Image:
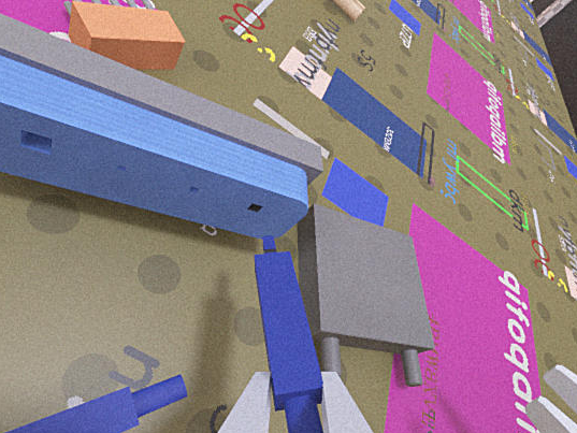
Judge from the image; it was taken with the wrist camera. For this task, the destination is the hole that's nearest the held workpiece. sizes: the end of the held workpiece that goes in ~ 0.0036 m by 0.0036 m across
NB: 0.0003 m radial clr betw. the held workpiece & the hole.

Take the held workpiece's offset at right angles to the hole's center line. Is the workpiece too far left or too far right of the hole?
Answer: right

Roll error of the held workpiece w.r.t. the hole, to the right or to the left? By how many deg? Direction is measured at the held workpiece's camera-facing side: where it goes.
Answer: Can't tell exactly from this view: somewhere between 61 degrees left and 18 degrees left. A closer look or another angle would help.

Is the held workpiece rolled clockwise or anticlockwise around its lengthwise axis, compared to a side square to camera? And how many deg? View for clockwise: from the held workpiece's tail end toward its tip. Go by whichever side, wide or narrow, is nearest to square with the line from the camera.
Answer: Hard to tell from this view: somewhere between 27 degrees clockwise and 16 degrees anticlockwise. A closer look or another angle would help.

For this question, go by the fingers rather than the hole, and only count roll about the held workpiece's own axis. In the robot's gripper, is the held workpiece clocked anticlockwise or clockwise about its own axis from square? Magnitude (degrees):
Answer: Unclear from this view: somewhere between 11 degrees clockwise and 32 degrees anticlockwise. A closer look or another angle would help.

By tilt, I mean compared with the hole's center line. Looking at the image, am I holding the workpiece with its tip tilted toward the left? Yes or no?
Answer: Yes

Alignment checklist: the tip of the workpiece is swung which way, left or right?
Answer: left

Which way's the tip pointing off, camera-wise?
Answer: Away from the camera.
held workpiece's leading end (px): (267, 237)
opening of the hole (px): (254, 207)
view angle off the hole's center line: 56 degrees
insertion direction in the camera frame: [-0.03, -0.86, 0.51]
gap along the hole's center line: 11.7 mm
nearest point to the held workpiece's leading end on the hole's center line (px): (254, 237)
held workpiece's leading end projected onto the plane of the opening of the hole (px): (267, 208)
